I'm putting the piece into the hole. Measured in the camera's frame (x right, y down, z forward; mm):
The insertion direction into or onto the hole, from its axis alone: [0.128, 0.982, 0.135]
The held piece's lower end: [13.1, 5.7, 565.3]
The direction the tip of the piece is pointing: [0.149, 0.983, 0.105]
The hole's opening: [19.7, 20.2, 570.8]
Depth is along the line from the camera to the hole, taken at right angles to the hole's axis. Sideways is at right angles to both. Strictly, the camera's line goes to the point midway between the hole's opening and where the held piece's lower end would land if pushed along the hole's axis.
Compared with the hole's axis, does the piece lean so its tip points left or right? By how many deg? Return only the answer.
right, 1.3°
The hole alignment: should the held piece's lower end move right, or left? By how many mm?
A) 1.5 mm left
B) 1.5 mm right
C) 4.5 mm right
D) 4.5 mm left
C
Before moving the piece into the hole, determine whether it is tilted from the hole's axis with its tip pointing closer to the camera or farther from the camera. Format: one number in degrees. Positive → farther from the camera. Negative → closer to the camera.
-1.7
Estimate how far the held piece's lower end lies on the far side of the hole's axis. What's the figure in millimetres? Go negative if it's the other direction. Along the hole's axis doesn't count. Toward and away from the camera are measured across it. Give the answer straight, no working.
-3.5
